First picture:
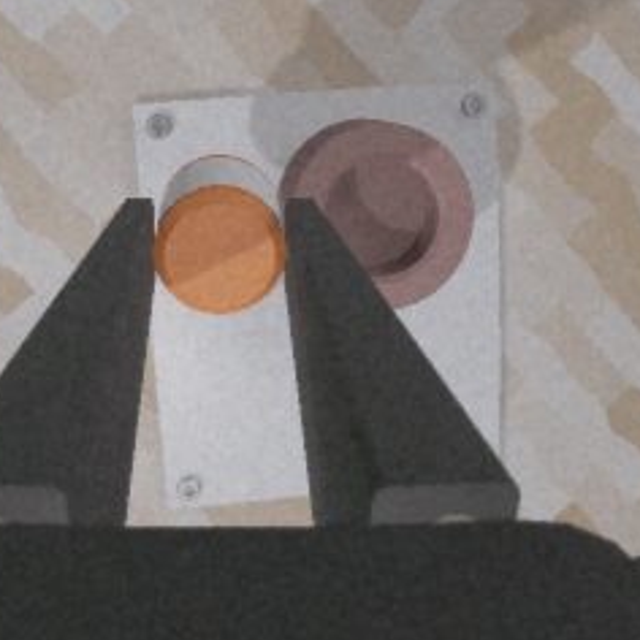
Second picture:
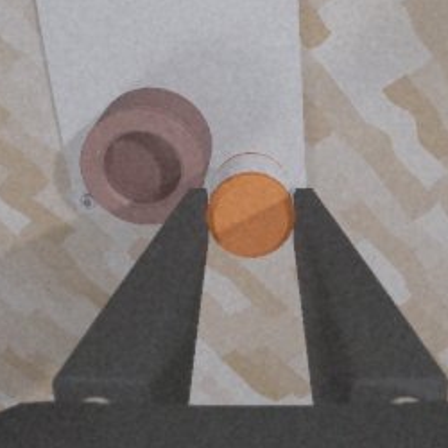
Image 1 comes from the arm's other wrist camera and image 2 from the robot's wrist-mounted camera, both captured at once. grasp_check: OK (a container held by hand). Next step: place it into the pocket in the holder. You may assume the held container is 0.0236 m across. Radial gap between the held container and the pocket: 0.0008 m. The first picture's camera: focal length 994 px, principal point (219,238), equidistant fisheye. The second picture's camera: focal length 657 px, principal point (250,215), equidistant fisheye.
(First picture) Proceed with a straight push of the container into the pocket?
No. Swing the container's back end 4 degrees right and 11 degrees up in the image, pivoting on its leading end. Shift the container 34.8 mm right and 2.9 mm down in the image. Then guide it straight in.
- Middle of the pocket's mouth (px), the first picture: (383,218)
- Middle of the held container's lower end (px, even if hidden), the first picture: (219,208)
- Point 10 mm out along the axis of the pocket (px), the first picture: (394,225)
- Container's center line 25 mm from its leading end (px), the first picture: (219,251)
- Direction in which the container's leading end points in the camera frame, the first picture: [0.00, -0.34, 0.94]
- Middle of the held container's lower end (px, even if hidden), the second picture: (250,188)
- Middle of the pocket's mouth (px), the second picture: (140,170)
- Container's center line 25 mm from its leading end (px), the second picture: (250,216)
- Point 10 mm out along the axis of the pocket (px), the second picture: (133,185)
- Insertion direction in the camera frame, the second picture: [0.07, -0.51, 0.86]
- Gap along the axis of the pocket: 4.1 mm
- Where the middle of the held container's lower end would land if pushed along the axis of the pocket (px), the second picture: (251,182)
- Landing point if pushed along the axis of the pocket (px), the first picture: (218,205)
